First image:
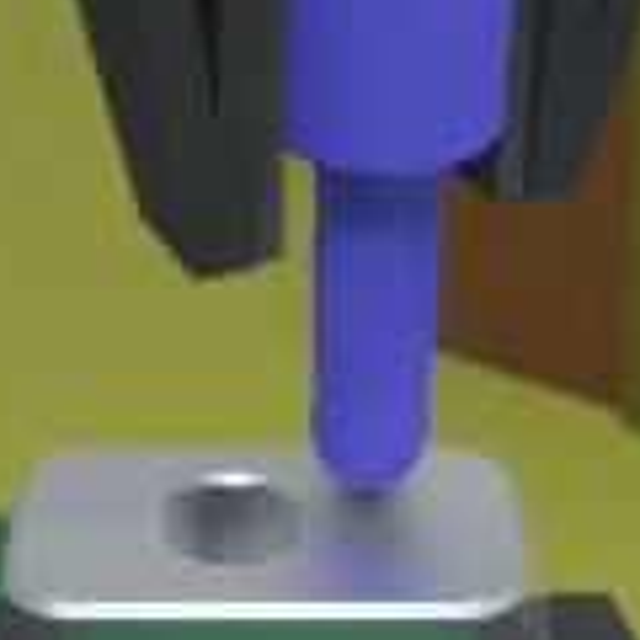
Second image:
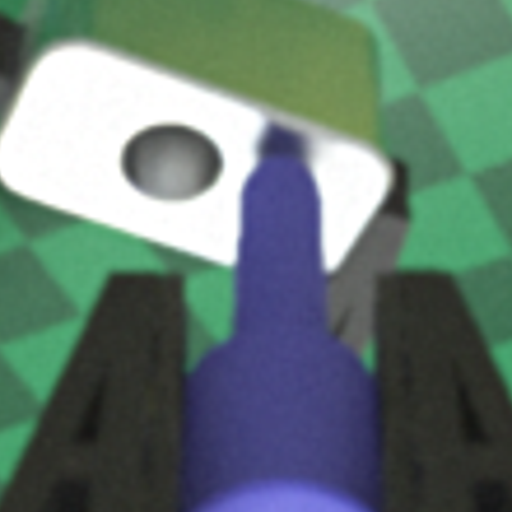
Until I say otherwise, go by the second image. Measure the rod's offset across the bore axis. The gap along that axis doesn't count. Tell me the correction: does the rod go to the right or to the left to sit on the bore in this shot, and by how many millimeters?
To the left, 10 millimeters
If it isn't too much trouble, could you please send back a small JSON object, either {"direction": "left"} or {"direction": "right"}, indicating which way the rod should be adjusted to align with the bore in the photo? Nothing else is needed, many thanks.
{"direction": "left"}
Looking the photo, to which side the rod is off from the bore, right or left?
Right
